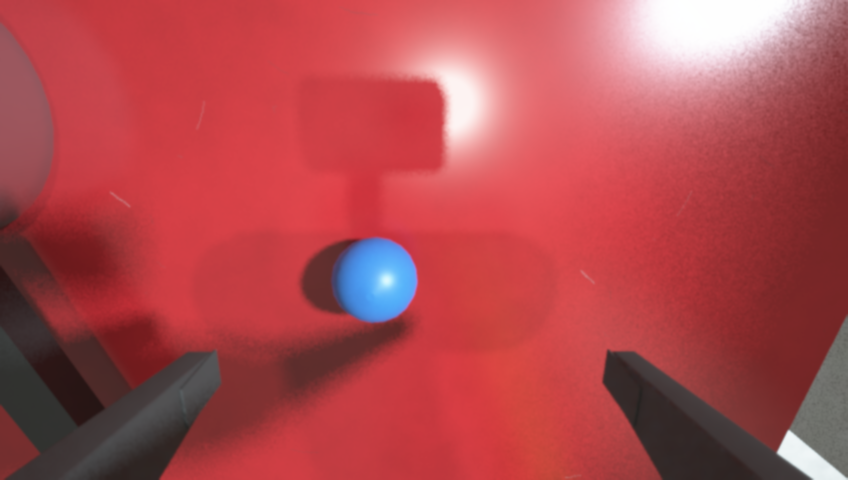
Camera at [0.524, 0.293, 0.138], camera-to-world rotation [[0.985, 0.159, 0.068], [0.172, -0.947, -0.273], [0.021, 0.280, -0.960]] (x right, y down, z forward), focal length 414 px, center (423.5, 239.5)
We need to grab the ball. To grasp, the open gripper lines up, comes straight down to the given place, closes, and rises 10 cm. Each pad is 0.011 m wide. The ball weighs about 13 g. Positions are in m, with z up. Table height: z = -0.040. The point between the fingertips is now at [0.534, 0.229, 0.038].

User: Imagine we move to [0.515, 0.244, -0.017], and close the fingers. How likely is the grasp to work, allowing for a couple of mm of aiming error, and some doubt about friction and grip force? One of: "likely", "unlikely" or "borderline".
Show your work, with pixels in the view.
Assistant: Open fingertips: [234, 245] and [507, 246]
Their height above the table: 0.023 m
Way in: clear.
The fingers overlap it by 0.007 m from their tips.
They meet a corner or a slope.
That's too steep for friction to hold.
Answer: unlikely

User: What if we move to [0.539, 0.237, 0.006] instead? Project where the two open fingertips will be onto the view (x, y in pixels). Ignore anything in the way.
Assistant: [276, 293] and [582, 294]

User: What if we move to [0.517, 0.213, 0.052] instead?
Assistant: [121, 445] and [545, 442]

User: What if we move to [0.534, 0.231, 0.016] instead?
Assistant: [251, 319] and [576, 320]

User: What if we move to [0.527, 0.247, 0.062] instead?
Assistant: [134, 349] and [645, 349]

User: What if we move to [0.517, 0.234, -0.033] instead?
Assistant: [254, 255] and [498, 256]

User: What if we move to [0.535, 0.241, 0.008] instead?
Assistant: [263, 283] and [578, 284]

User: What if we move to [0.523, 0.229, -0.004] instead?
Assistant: [241, 296] and [526, 296]

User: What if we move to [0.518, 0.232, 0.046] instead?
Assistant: [139, 364] and [557, 363]
